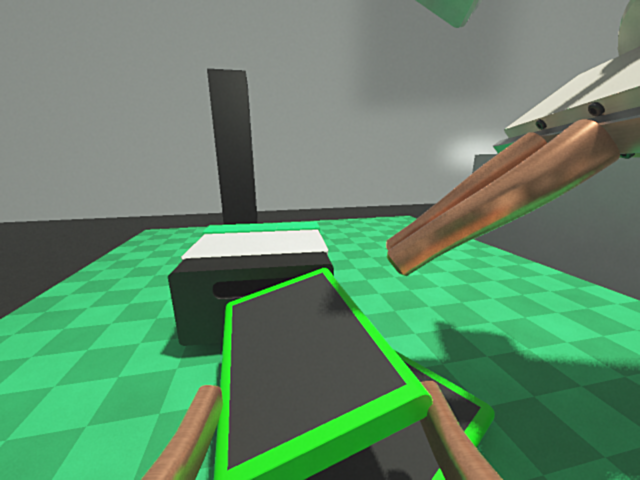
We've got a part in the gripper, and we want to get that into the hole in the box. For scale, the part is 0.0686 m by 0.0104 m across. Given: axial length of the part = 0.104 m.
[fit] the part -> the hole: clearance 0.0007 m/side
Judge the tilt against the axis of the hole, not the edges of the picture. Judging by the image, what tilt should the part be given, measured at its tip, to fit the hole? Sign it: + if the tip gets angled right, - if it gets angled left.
9°

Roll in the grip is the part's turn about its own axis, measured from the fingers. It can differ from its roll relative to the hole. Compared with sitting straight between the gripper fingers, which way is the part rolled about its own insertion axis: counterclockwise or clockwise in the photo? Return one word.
counterclockwise

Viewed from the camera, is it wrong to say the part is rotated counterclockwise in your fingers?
No

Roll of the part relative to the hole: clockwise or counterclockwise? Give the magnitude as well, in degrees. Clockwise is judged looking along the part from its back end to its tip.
counterclockwise, 14°

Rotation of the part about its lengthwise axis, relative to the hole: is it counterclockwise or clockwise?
counterclockwise

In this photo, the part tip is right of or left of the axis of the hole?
right

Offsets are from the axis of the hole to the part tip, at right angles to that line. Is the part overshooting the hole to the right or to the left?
right
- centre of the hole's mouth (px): [268, 287]
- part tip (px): [280, 291]
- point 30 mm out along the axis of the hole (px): [265, 311]
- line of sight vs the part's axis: 28°
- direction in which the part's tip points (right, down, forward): [-0.28, -0.27, 0.92]
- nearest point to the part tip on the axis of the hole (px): [267, 292]
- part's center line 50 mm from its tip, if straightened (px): [279, 340]
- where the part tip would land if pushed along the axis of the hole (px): [280, 286]
